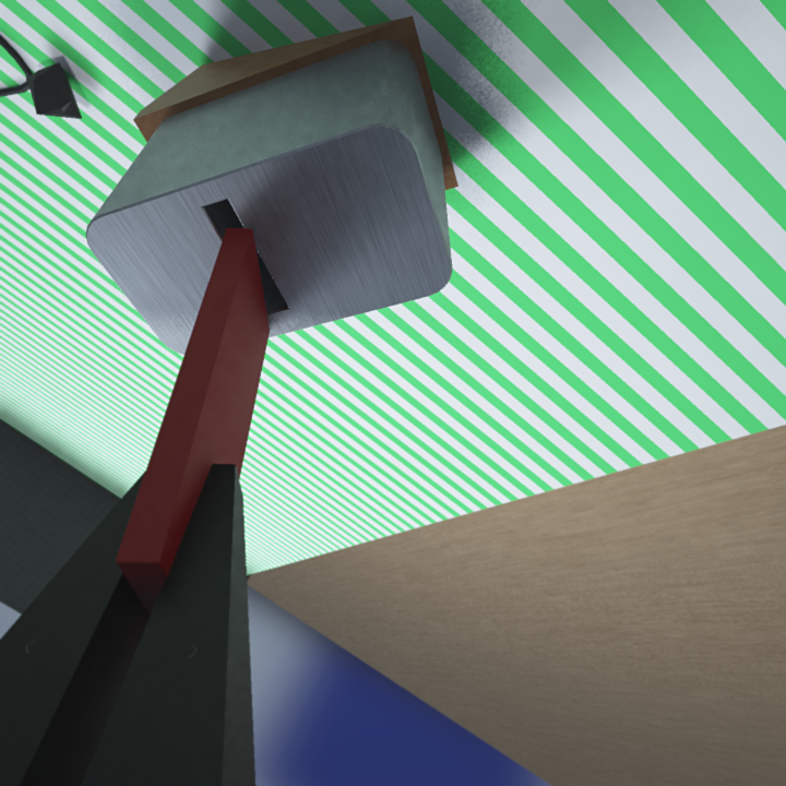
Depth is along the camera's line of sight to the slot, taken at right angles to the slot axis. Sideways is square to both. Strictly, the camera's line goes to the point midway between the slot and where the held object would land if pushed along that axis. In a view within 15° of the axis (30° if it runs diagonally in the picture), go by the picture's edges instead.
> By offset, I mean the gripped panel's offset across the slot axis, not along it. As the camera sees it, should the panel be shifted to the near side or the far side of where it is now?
the near side

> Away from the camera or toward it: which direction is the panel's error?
Away from the camera.

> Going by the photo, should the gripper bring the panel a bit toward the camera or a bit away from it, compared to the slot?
A bit toward the camera, 6 mm.

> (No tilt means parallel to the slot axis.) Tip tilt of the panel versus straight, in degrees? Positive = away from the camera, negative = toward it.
-2°

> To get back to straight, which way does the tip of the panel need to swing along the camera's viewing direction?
Away from the camera

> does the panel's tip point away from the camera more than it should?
no

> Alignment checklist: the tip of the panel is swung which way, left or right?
left

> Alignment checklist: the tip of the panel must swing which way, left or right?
right

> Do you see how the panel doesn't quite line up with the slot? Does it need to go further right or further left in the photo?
It needs to go further left.

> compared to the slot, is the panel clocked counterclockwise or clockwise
clockwise

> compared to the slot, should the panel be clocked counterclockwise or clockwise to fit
counterclockwise
